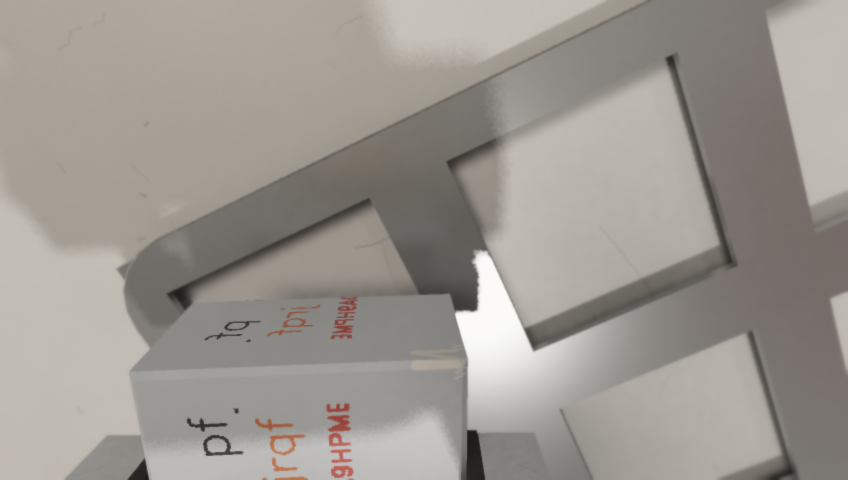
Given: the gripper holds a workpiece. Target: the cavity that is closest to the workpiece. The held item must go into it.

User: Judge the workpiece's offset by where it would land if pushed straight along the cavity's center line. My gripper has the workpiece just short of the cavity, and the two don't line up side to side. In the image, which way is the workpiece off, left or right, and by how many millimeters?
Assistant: Right, 5.5 mm
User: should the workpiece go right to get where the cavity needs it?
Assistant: no
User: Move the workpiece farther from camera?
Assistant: No
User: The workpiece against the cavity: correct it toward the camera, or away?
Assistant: toward the camera
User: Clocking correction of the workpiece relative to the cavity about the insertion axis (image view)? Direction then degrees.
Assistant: CCW 25 deg
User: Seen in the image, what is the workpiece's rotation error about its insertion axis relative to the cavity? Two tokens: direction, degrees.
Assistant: clockwise 25
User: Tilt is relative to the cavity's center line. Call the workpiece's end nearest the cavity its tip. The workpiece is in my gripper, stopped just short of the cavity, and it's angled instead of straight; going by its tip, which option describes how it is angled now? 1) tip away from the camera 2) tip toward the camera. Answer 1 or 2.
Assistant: 1
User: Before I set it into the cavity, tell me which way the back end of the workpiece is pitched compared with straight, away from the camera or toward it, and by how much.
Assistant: Toward the camera by 3°
